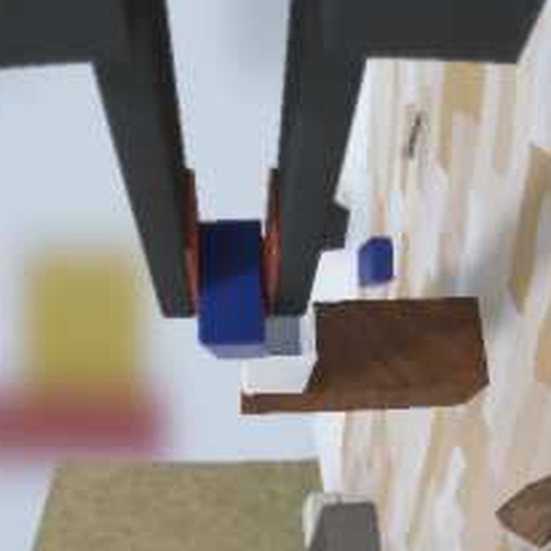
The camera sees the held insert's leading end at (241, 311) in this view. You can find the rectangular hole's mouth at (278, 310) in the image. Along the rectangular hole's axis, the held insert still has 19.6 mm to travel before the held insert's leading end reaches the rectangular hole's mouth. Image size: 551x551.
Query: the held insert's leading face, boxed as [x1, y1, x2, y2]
[219, 266, 264, 356]

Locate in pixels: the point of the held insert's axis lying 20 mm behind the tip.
(236, 296)

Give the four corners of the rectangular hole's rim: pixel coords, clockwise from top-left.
(250, 267), (302, 267), (307, 355), (252, 356)

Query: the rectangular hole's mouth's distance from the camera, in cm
16.4 cm

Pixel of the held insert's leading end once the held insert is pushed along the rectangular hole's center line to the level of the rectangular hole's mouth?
(240, 340)

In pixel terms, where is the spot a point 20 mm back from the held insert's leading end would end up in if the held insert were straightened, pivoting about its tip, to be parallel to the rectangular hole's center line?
(241, 273)

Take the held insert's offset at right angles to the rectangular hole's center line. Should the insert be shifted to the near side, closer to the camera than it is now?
No

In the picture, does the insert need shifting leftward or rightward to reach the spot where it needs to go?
It needs shifting rightward.

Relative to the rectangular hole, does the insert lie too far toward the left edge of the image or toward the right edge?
It lies too far toward the left edge.

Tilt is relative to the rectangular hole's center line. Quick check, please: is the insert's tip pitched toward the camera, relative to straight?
No

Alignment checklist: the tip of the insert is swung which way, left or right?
right

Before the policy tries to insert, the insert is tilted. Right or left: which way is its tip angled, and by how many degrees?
Right, 1.7 degrees

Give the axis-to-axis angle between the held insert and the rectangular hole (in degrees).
13.3 degrees
